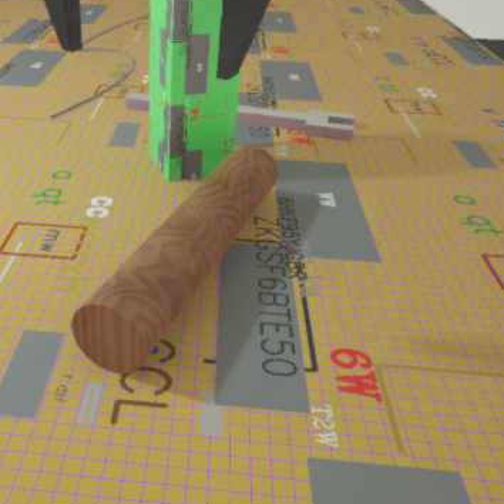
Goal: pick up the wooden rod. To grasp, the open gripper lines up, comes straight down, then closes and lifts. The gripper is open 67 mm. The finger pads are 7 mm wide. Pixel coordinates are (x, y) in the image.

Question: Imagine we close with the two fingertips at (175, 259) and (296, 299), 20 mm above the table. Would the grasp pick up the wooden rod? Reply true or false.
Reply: false
